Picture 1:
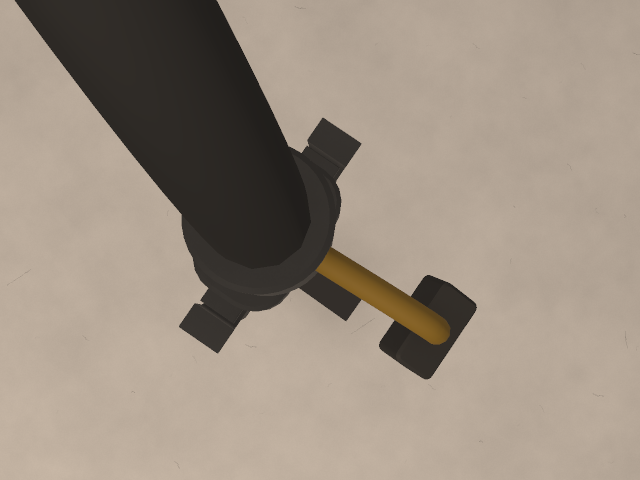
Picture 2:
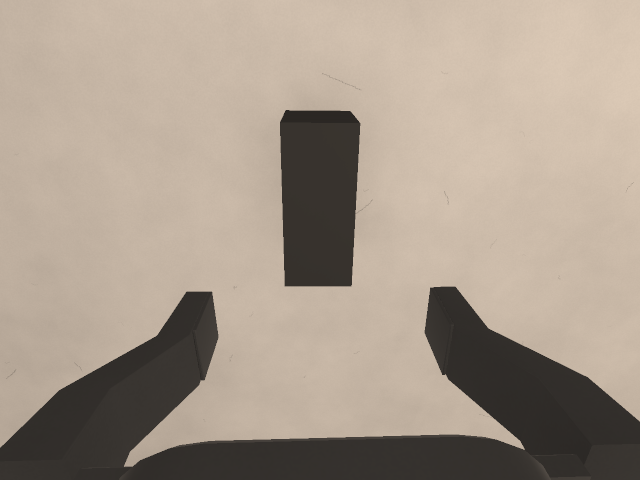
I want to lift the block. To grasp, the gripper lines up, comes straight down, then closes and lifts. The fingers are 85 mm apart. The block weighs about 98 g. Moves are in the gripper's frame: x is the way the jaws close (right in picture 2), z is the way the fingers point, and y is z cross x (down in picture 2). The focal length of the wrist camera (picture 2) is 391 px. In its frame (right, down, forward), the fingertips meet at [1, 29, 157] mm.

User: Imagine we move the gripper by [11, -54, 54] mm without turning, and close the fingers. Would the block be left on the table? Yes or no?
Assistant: No

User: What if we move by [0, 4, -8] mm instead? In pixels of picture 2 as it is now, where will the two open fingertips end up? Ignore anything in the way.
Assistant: [212, 337] and [431, 332]

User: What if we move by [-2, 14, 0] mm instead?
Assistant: [213, 342] and [417, 337]
